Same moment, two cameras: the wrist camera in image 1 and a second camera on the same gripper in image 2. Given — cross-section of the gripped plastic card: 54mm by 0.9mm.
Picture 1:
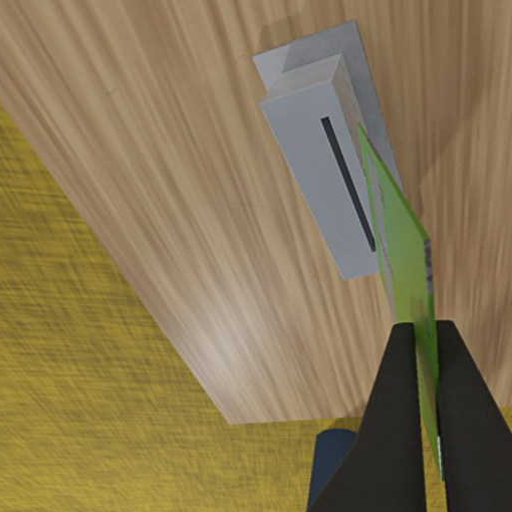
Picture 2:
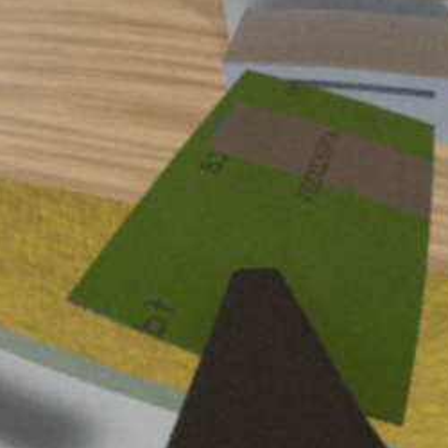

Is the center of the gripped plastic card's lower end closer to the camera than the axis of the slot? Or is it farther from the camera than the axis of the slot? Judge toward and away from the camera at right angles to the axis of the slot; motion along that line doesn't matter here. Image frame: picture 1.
Closer
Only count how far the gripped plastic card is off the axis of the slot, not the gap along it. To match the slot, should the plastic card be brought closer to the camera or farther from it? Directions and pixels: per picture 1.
Farther
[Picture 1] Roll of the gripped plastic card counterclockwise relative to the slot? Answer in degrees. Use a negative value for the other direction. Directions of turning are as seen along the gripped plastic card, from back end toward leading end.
-10
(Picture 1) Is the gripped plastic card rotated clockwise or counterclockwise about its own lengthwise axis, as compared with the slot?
Clockwise
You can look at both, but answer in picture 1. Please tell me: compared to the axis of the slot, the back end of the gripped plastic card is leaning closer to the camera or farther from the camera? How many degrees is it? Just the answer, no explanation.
10° closer
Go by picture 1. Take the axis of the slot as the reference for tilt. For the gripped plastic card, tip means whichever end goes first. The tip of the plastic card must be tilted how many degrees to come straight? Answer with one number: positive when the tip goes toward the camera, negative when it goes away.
+10°
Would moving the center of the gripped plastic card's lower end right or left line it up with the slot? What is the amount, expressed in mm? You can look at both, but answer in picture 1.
6.8 mm left
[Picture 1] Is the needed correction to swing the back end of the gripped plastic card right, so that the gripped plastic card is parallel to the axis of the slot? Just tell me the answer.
No
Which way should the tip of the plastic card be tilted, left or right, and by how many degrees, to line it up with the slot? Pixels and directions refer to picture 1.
Right, 8 degrees
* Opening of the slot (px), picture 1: x=353, y=192
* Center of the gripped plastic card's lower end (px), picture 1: x=370, y=206
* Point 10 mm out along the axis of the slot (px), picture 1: x=351, y=206
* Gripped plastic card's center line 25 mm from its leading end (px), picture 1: x=381, y=236
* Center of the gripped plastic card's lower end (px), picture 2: x=340, y=95
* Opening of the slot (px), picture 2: x=344, y=85
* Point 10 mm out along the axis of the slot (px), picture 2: x=342, y=105
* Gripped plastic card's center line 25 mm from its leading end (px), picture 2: x=321, y=141
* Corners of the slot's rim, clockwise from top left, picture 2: x=253, y=77, x=435, y=91, x=434, y=98, x=254, y=84
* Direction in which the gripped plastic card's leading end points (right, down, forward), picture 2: [0.37, -0.68, 0.63]
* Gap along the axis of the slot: 15.1 mm
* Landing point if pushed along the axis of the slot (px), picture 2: x=343, y=65
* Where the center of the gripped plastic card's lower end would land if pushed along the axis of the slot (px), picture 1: x=371, y=186
